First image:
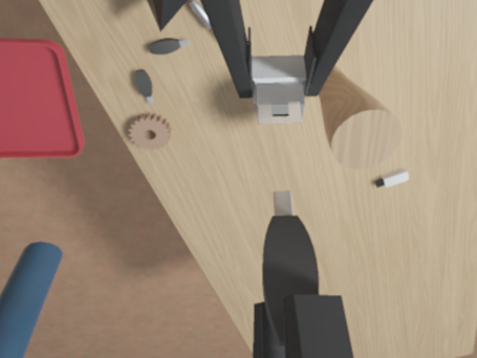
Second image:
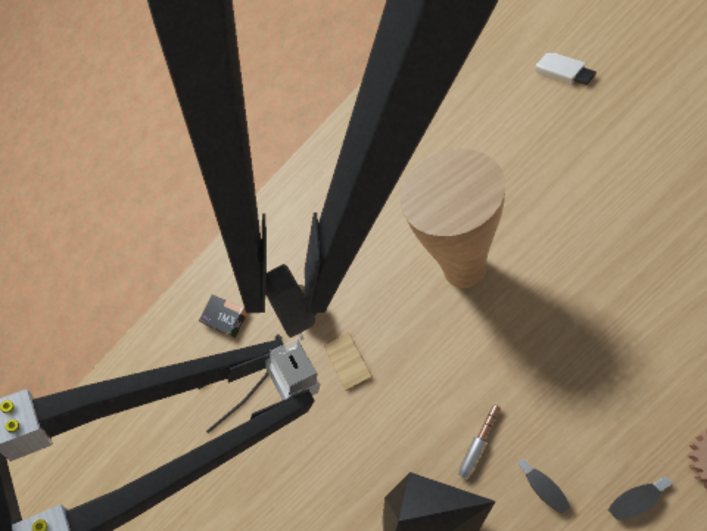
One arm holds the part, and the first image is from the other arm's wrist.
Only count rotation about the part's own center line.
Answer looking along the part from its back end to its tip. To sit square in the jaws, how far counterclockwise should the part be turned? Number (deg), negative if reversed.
-24

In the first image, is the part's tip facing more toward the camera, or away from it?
away

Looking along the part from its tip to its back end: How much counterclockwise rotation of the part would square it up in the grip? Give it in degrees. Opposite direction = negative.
24
